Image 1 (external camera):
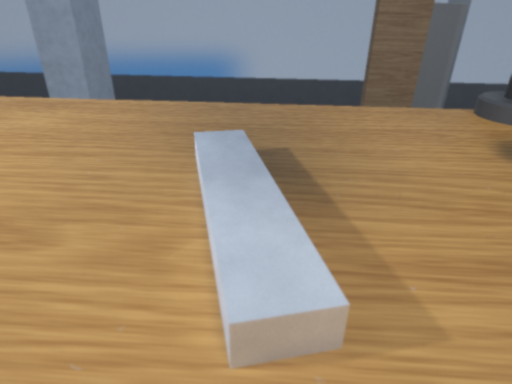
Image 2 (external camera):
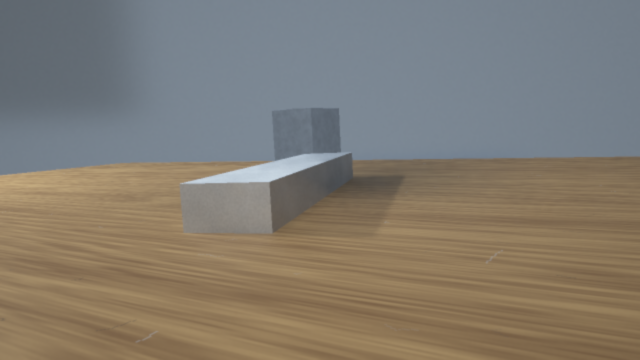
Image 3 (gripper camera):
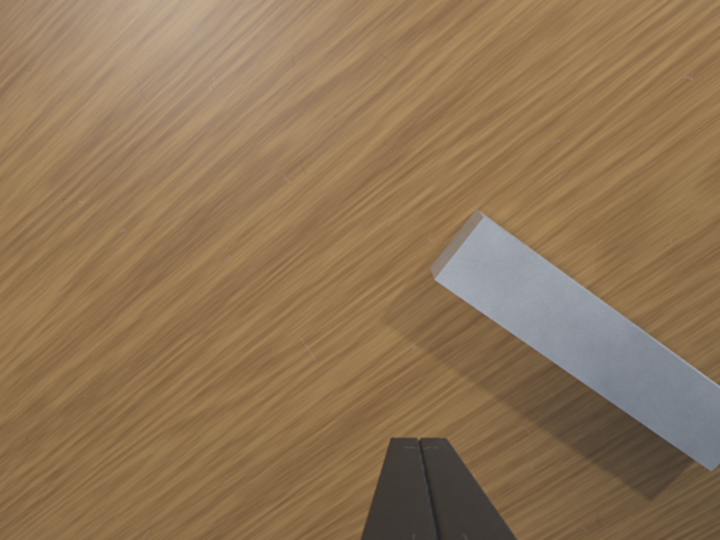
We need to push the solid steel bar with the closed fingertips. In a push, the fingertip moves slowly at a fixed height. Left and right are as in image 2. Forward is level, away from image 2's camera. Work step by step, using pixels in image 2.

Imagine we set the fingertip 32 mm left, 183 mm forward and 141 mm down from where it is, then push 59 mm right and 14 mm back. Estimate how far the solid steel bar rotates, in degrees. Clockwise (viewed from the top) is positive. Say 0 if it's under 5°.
Center of mass: [294, 179]
Path: [261, 173] to [343, 171]
Looking along the push, its line passes 68 mm left of the center of mass.
Pushing on the left turns it clockwise.
Answer: 21
